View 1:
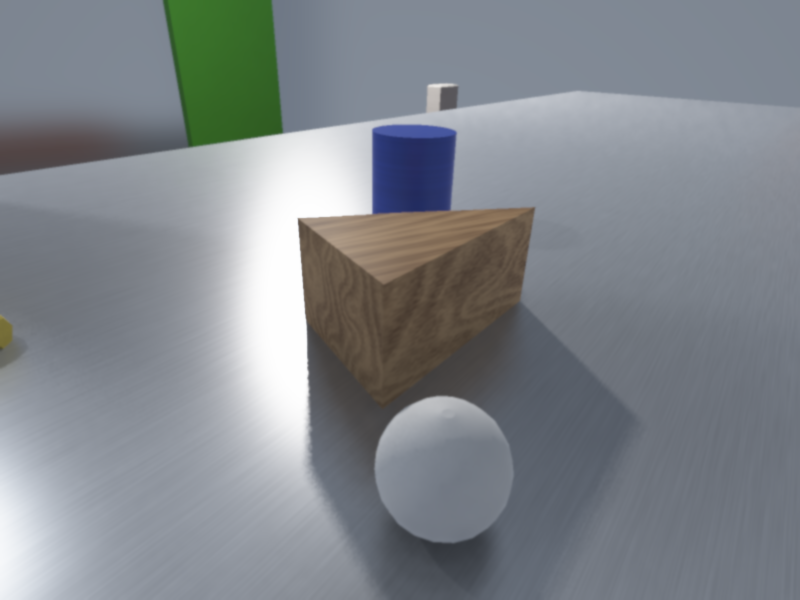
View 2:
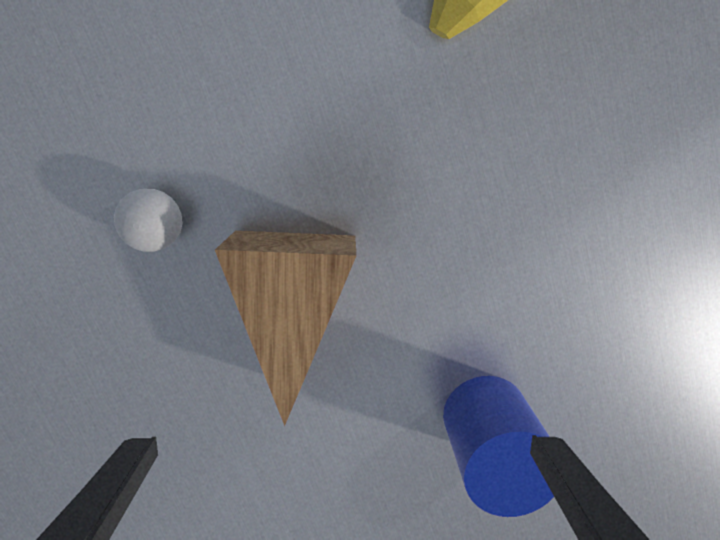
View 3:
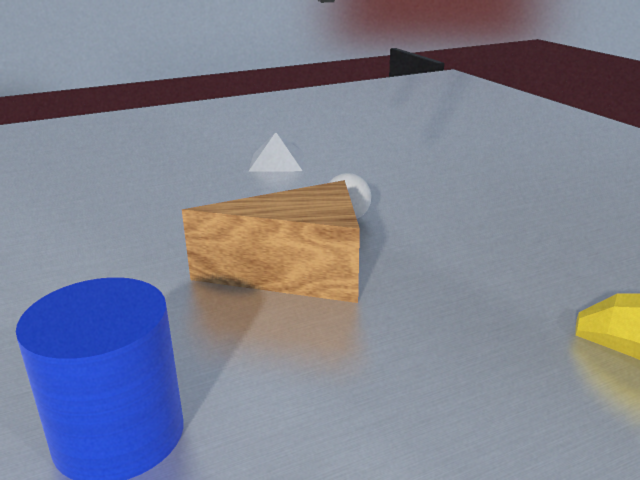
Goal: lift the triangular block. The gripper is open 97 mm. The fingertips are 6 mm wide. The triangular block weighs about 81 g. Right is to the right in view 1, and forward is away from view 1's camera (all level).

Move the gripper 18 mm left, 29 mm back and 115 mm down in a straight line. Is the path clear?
Yes.
